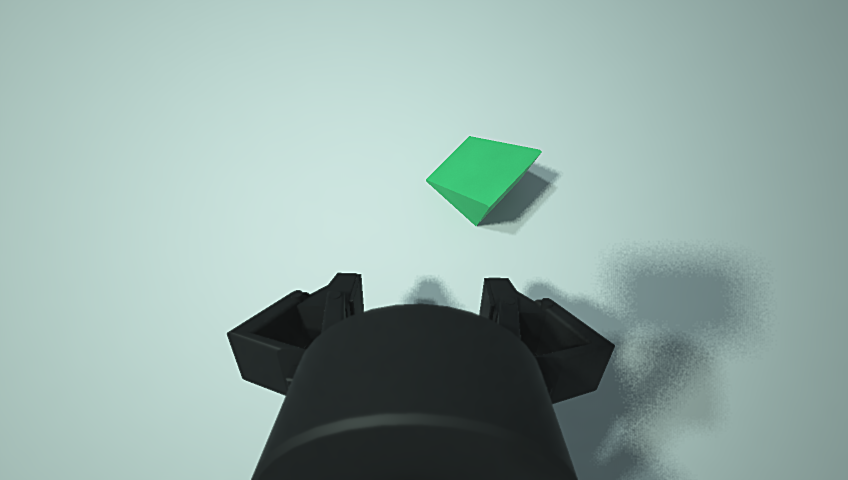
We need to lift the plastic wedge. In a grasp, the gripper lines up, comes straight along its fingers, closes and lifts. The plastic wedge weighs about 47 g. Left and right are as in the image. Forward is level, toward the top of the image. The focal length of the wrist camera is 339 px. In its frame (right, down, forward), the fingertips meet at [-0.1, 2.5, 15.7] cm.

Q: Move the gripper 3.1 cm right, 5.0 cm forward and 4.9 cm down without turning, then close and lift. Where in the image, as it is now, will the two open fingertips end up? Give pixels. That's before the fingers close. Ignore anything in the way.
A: [428, 215] and [515, 217]

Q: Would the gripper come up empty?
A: Yes
